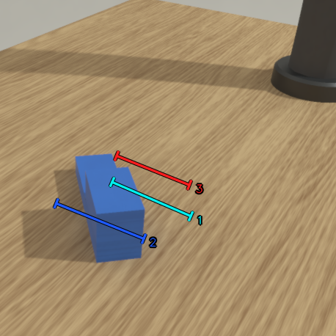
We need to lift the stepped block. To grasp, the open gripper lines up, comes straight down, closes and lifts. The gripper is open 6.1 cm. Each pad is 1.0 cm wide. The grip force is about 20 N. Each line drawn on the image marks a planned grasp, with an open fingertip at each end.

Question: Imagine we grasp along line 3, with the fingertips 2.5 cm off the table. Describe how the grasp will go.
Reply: The fingers miss it, and close on air.
